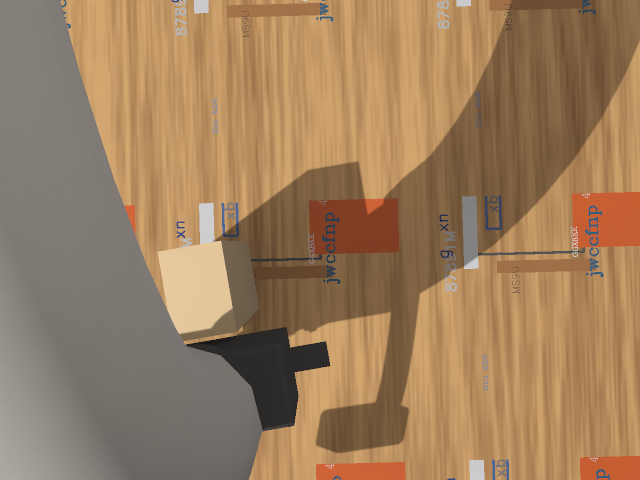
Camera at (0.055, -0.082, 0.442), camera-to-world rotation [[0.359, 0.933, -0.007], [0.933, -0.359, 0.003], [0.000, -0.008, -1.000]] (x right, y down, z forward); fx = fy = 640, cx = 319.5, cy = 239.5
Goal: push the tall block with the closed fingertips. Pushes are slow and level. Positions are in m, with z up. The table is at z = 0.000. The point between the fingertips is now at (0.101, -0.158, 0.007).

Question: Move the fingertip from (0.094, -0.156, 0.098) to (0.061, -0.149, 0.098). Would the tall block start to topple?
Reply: Yes.
